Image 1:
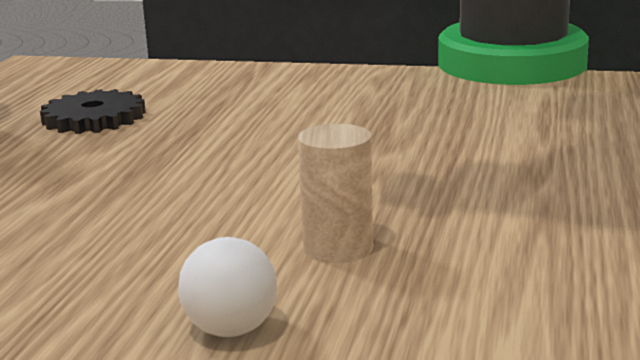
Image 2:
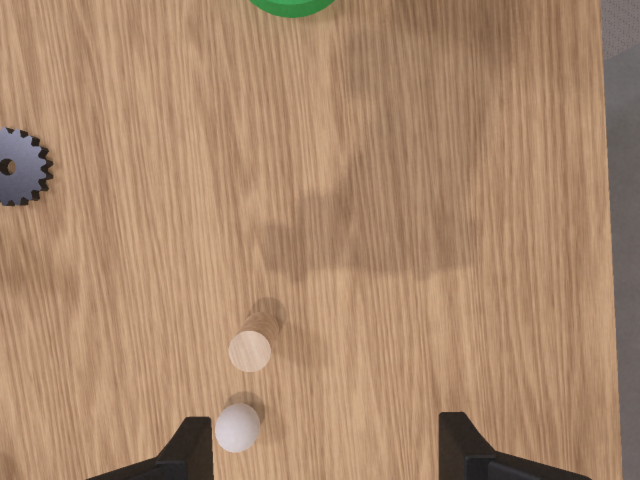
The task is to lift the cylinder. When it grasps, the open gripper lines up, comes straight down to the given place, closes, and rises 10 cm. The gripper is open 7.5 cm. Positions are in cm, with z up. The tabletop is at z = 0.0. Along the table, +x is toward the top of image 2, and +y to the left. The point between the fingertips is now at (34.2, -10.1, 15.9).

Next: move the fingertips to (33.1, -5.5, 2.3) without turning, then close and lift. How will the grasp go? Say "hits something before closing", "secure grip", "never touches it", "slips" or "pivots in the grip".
secure grip
